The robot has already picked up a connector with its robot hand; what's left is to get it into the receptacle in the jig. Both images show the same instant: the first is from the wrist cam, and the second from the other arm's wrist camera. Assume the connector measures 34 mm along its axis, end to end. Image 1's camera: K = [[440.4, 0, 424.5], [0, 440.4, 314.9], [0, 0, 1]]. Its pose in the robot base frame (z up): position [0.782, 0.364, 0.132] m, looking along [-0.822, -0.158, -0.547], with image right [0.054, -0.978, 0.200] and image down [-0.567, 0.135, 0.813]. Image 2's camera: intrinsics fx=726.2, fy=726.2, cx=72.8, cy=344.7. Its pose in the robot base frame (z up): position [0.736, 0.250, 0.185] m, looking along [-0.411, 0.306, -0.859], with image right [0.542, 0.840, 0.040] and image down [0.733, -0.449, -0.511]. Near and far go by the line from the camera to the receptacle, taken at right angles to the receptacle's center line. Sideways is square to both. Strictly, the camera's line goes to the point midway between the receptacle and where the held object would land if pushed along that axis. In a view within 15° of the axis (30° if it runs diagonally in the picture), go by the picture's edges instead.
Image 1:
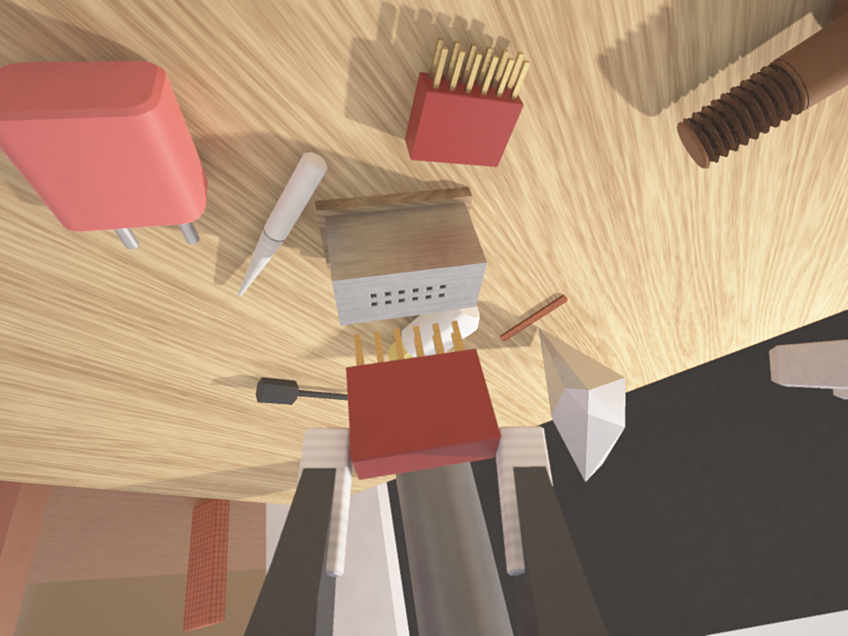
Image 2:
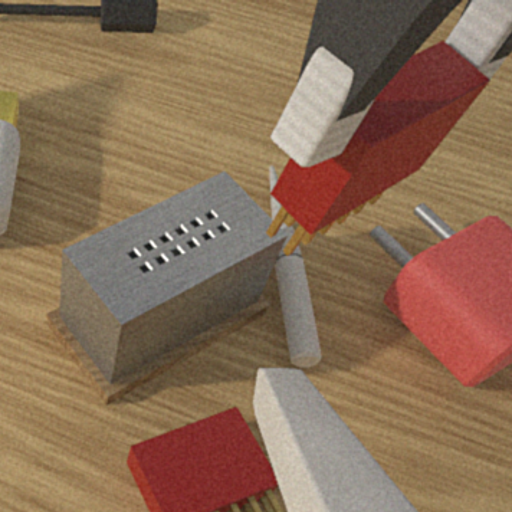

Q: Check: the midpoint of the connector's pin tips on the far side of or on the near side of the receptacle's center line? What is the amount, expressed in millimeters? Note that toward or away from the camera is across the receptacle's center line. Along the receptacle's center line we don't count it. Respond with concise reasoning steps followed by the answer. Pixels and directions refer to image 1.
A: Image 1: leading end at [406, 334], receptacle at [408, 295]
Image 2: leading end at [322, 217], receptacle at [178, 240]
Let g be the gap along the axis, d the offset away from image 1's camera, and s the offset to the right in image 1
s ≈ -3.1 mm
In image 1 it looks 9.9 mm out along the axis: 0.81 g + 0.59 d + 0.01 s = 9.9
In image 2 it looks 27.3 mm across the axis (right is positive): -0.84 d - 0.55 s = 27.3
Solving: g = 34.5 mm, d = -30.5 mm
=> near side, 30.5 mm
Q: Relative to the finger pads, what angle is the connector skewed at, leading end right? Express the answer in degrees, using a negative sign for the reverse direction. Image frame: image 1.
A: -9
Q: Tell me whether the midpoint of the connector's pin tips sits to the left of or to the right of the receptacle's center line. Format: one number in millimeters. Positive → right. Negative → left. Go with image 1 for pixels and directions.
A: -3.1
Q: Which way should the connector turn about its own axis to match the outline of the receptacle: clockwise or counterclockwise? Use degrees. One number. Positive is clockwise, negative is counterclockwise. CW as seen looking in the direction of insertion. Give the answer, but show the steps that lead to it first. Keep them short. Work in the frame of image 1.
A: Across its leading end, its midline runs from [355, 342] to [456, 327]
Matched to the receptacle, that would run from [355, 340] to [456, 329]
So it's rolled about 3° counterclockwise
=> 3
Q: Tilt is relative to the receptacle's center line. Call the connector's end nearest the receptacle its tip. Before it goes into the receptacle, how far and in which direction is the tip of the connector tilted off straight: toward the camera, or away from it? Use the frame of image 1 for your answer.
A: 5° away from the camera
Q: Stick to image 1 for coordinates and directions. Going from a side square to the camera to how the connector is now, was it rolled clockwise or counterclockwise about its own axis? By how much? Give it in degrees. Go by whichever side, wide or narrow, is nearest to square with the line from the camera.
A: clockwise, 3°
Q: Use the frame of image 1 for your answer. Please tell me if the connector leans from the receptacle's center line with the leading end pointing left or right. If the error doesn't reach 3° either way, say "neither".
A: neither
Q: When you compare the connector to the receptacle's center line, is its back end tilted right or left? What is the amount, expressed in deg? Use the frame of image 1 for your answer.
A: left, 2°
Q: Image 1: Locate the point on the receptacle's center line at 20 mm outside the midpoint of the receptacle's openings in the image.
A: [419, 342]
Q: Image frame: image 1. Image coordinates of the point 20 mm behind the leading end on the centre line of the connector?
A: [418, 402]
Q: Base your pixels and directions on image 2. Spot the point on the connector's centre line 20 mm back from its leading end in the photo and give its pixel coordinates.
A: [368, 149]
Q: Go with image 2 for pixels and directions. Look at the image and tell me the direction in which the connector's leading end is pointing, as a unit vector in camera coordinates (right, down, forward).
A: [-0.12, 0.47, 0.88]
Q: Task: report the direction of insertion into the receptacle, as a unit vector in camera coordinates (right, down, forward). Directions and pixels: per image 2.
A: [-0.04, 0.51, 0.86]
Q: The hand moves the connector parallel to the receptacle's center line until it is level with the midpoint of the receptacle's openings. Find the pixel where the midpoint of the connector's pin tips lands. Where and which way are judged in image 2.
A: [275, 310]
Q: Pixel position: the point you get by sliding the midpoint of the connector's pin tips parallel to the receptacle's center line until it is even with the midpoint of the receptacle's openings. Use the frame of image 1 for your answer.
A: [386, 240]
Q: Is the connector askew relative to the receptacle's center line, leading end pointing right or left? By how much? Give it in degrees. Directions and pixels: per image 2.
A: left, 5°
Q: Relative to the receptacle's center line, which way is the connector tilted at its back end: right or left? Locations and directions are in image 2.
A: right
